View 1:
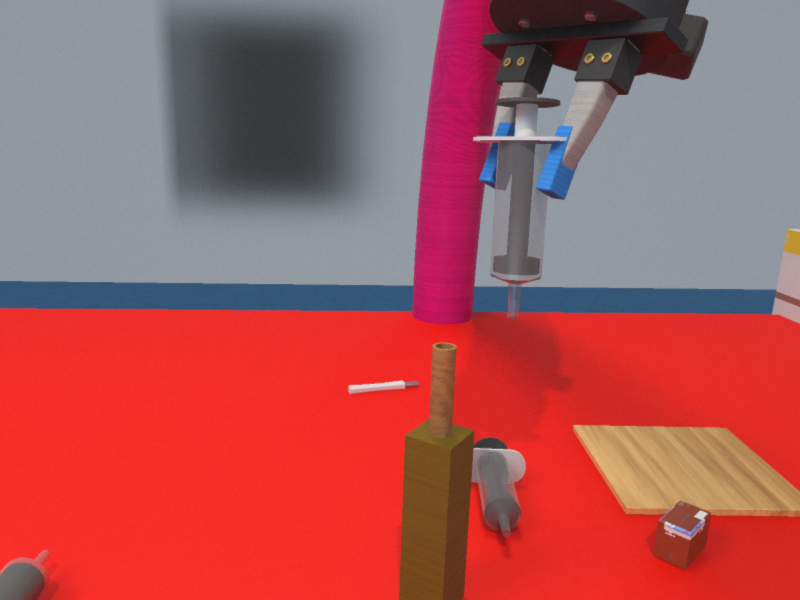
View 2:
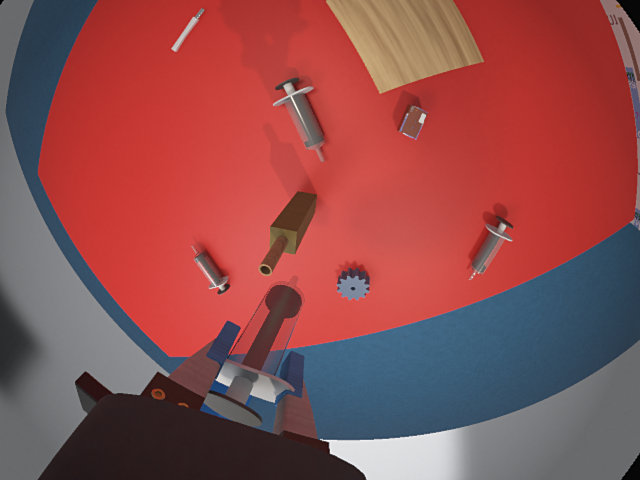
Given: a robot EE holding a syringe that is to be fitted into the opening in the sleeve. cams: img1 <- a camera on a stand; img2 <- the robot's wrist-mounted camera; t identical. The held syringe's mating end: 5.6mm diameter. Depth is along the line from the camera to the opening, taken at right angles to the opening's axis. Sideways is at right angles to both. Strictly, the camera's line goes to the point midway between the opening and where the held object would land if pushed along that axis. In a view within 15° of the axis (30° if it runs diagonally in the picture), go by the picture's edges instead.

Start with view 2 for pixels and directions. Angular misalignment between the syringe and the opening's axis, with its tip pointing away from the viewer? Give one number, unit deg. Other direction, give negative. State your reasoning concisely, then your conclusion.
If it were straight, the syringe would be seen about 43° from end-on
It's seen about 40° from end-on
Its rear end leans 43 - 40 = 3° toward the viewer, so its tip points away from the viewer
Answer: 3
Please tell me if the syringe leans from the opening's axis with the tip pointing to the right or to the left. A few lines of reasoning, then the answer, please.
Tip at [295, 278]
50 mm back along its center line: [266, 337]
If it were straight, that would be at [269, 341]
The difference has a component of 4.7 px to the left
At about 2.06 px/mm, that's 4.7 / 2.06 = 2.3 mm
Its rear end leans asin(2.3 / 50) = 3° that way, so its tip points to the right
Answer: Right
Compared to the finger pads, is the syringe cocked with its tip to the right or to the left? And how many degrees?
Right, 4°
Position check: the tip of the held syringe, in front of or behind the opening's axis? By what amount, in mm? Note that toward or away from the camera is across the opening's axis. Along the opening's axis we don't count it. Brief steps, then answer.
View 2: tip at [295, 278], opening at [265, 270]
View 1: tip at [512, 317], opening at [444, 346]
Let g be the gap along the axis, d the offset away from view 2's camera, and s the offset to the right in view 2
s ≈ 20.7 mm
In view 2 it looks -5.3 mm out along the axis: 0.7 g + 0.71 d - 0.06 s = -5.3
In view 1 it looks 14.3 mm out along the axis: 0.95 g - 0.22 d - 0.23 s = 14.3
Solving: g = 15.3 mm, d = -20.8 mm
Answer: In front, 20.8 mm
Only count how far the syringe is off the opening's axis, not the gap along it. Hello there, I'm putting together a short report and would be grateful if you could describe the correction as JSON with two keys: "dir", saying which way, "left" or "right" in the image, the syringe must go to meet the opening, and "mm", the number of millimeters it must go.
{"dir": "left", "mm": 20.7}
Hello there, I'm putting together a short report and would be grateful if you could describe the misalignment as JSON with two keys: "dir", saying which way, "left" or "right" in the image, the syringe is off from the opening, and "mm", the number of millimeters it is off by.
{"dir": "right", "mm": 20.7}
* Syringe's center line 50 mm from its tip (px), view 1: [520, 202]
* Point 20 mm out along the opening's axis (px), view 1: [446, 303]
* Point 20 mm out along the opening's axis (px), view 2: [254, 287]
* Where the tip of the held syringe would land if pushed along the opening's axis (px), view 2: [301, 264]
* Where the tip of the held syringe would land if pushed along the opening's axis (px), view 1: [510, 350]
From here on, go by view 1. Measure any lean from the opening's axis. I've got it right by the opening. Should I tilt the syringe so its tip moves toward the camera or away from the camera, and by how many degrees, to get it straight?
Tip away from the camera, 4°
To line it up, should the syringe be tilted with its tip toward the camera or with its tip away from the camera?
Tilt it 4° with its tip away from the camera.
